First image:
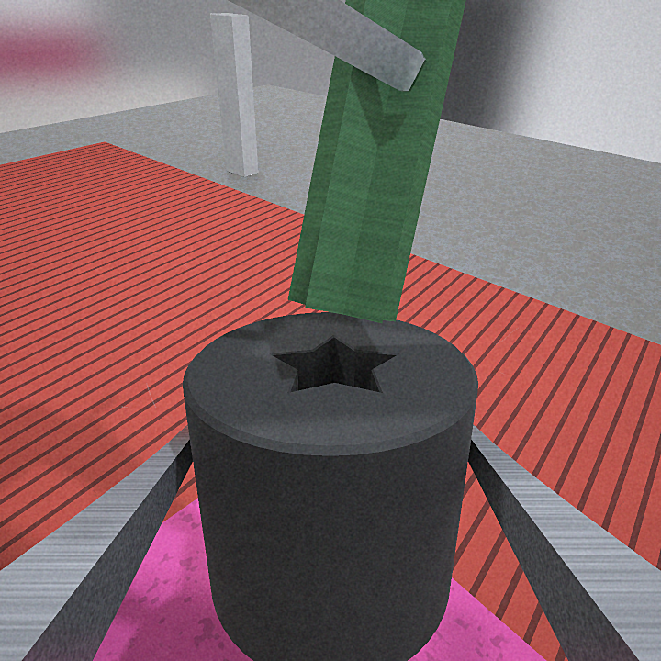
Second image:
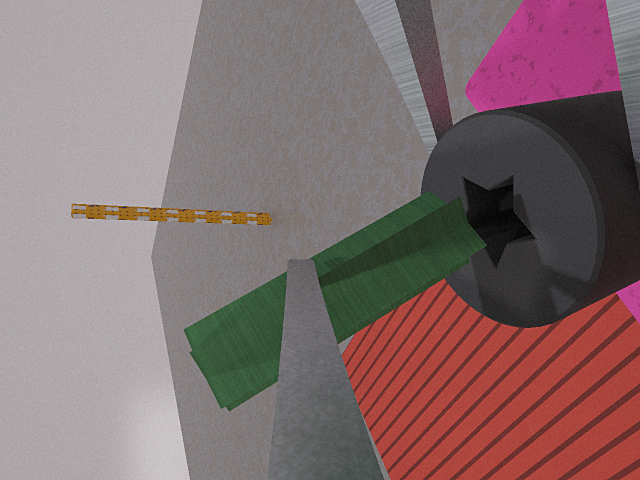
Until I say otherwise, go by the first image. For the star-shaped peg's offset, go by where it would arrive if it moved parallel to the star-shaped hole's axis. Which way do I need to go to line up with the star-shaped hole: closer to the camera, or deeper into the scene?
Deeper into the scene.

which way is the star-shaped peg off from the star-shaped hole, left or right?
right

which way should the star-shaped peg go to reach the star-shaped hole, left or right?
left

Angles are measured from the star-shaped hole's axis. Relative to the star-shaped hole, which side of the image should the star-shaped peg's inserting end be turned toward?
Right

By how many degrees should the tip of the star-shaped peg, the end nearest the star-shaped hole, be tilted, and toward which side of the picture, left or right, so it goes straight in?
11.2° to the right

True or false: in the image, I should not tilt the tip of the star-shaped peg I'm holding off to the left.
True

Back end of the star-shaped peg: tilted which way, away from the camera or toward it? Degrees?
Away from the camera, 17.0°

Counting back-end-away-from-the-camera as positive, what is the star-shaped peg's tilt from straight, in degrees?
17.0 degrees

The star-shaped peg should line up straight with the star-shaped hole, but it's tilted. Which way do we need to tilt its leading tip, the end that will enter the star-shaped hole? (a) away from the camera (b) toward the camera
a
